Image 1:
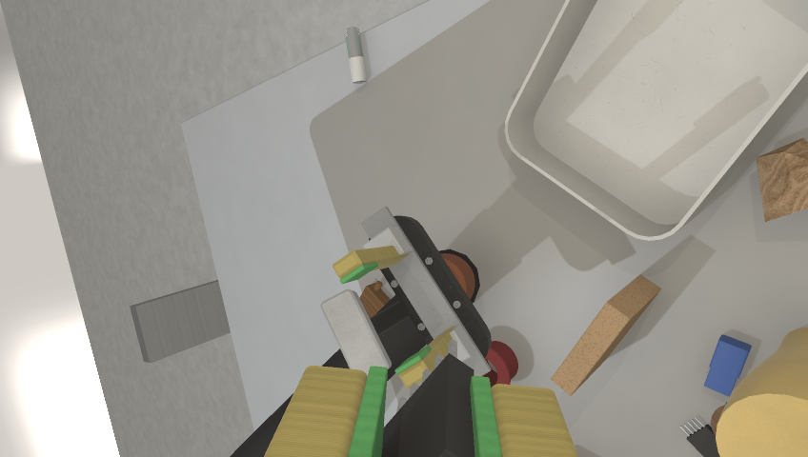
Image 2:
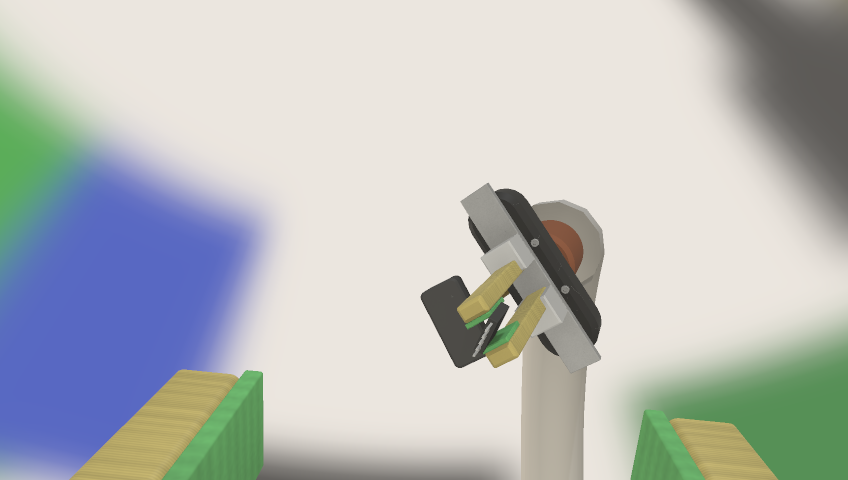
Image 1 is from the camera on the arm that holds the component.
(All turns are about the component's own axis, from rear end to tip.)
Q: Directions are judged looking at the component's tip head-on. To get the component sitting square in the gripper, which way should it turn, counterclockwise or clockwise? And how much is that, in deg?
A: clockwise, 31°

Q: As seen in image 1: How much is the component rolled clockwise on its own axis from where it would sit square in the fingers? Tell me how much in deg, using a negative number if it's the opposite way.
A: +31

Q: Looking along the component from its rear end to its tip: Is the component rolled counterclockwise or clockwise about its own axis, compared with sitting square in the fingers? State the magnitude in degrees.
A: clockwise, 31°

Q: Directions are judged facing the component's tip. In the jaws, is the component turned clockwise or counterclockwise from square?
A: counterclockwise
